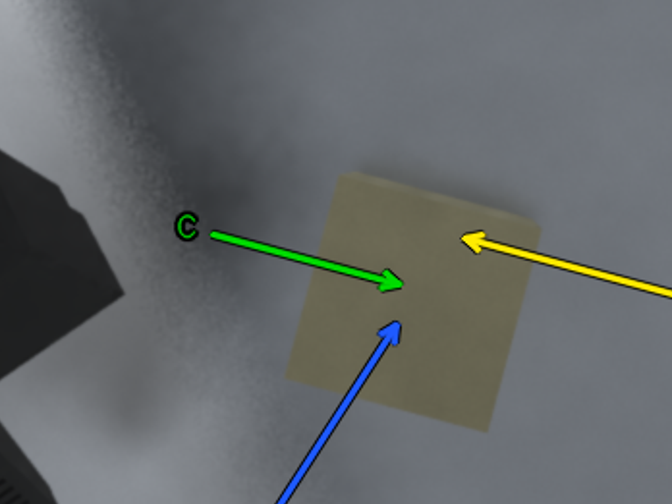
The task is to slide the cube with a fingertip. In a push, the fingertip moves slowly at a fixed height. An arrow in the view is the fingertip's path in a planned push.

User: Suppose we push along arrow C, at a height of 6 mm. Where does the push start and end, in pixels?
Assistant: From (213, 234) to (398, 284)

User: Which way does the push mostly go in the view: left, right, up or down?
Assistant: right

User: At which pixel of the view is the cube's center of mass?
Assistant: (416, 293)

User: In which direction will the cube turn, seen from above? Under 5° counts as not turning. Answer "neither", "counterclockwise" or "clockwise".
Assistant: neither
